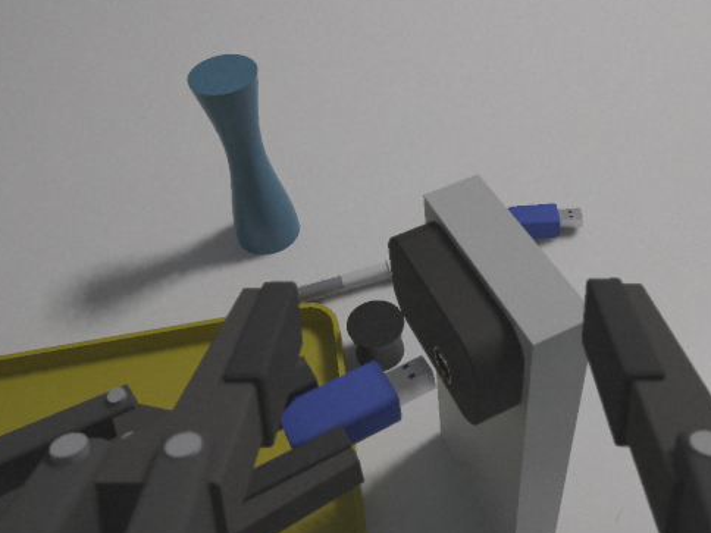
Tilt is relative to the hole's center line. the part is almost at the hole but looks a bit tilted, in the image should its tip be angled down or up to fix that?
its tip should be angled down.
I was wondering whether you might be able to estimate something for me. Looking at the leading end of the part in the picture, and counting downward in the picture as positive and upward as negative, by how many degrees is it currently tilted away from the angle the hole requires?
-2°
